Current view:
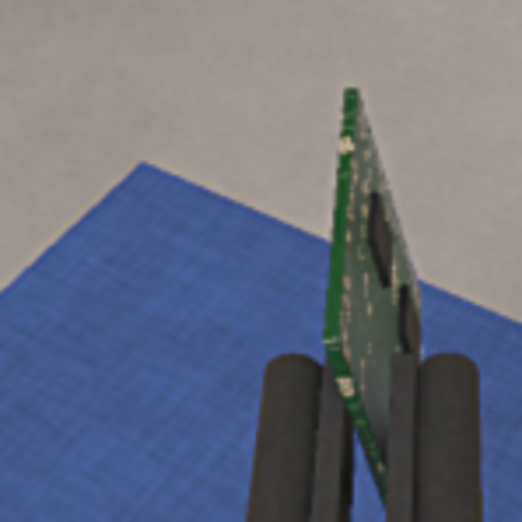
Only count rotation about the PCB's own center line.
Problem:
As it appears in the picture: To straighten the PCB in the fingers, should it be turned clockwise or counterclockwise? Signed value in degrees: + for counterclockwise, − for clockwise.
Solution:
-11.2
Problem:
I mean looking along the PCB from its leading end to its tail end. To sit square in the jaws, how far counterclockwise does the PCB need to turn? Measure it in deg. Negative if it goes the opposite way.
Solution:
11.2
